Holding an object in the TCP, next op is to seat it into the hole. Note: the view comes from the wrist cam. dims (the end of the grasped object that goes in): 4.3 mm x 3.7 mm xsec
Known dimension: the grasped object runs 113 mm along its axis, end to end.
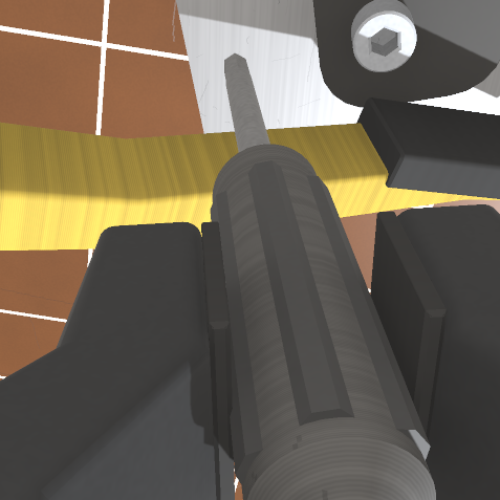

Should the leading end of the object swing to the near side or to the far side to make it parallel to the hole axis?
Near side
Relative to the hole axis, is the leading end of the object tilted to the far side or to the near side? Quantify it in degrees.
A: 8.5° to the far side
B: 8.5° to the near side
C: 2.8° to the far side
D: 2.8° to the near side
A
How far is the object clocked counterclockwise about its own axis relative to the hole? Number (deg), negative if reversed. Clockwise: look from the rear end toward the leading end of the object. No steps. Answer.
-8.6
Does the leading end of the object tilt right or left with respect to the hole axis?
Left
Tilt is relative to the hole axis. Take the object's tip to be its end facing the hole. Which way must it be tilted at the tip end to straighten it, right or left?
right
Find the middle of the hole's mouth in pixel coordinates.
[384, 43]
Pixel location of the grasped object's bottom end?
[234, 65]
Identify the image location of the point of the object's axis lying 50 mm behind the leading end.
[260, 173]
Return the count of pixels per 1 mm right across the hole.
5.9
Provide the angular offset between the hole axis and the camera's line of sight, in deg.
23.7°
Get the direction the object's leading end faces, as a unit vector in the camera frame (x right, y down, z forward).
[0.00, -0.57, 0.82]
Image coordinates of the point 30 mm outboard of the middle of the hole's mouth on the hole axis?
[402, 126]
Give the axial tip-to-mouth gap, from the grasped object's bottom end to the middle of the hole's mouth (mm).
5.8 mm
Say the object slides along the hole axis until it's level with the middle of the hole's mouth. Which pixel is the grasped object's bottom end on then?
[236, 51]
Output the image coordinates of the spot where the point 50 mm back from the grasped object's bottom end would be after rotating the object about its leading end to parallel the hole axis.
[219, 230]
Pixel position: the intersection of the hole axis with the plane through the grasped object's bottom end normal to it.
[387, 57]
